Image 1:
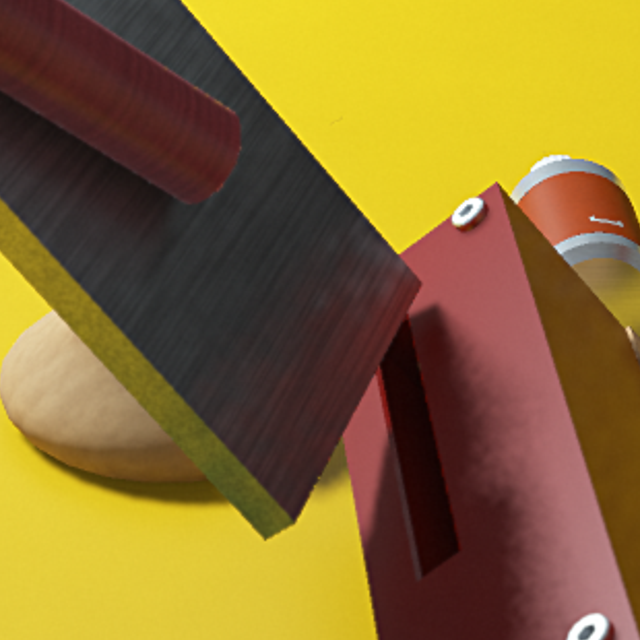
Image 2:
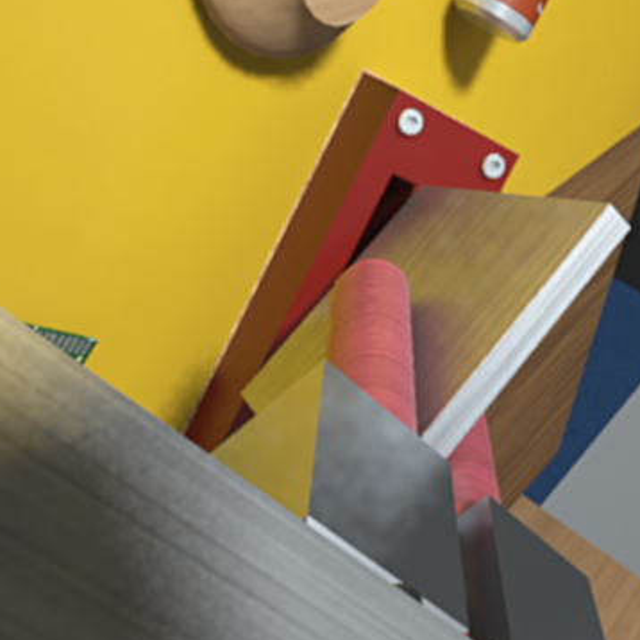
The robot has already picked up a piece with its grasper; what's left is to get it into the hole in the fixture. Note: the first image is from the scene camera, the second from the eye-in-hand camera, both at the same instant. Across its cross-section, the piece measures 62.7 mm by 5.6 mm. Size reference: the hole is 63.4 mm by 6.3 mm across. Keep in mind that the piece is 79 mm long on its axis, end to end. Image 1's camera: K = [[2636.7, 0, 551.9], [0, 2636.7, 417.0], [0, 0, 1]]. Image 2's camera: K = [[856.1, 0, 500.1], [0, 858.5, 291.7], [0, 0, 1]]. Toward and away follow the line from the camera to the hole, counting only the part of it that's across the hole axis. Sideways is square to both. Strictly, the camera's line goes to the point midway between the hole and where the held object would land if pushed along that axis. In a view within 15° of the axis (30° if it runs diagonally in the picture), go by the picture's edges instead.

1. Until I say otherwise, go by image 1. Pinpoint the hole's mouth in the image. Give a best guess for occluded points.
[412, 436]
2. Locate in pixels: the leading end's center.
[349, 404]
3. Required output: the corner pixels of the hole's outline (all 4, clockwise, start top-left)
[372, 339], [405, 315], [457, 549], [419, 577]
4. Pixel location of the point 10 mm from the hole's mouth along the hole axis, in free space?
[367, 391]
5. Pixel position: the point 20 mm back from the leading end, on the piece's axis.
[256, 299]
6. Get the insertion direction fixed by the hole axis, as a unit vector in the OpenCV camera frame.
[0.59, 0.64, 0.50]
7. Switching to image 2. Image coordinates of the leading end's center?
[342, 293]
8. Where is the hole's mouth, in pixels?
[344, 297]
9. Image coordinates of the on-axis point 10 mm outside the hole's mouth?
[354, 312]
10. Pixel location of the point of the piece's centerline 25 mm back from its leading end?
[377, 311]
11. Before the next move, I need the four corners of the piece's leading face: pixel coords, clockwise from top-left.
[421, 185], [437, 201], [259, 407], [240, 393]
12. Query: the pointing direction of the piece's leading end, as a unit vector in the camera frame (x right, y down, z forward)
[-0.45, -0.15, 0.88]
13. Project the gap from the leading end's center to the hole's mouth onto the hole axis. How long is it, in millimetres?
8.6 mm
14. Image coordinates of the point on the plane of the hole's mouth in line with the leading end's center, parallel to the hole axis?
[334, 281]
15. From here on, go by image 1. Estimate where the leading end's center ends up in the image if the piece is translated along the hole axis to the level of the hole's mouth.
[387, 443]
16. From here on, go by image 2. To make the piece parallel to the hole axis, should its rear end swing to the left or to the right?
Left
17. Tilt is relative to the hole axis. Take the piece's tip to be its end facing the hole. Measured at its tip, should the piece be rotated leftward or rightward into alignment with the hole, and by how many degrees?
Rightward, 5°
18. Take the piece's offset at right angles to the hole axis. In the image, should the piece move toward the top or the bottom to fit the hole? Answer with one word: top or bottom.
bottom
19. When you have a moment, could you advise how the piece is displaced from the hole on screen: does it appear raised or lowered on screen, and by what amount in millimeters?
Raised, 4.4 mm
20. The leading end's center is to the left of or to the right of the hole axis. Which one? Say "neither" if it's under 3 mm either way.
neither
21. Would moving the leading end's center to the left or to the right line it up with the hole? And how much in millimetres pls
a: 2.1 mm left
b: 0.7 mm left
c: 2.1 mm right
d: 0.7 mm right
c
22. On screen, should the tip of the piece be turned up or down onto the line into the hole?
up
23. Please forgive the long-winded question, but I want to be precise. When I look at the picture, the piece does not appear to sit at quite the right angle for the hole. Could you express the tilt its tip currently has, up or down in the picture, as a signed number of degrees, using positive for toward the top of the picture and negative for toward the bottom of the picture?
-11°
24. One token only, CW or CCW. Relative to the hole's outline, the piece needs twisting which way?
CCW
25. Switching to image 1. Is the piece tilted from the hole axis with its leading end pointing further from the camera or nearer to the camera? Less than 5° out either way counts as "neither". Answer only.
Nearer
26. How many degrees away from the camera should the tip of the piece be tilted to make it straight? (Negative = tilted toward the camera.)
12°
